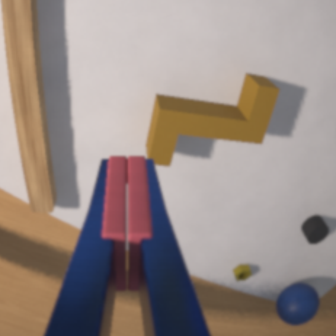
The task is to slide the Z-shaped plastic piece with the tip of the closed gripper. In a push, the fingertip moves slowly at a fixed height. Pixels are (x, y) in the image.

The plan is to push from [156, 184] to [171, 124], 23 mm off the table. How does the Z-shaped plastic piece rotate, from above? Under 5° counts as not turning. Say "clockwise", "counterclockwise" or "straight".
clockwise
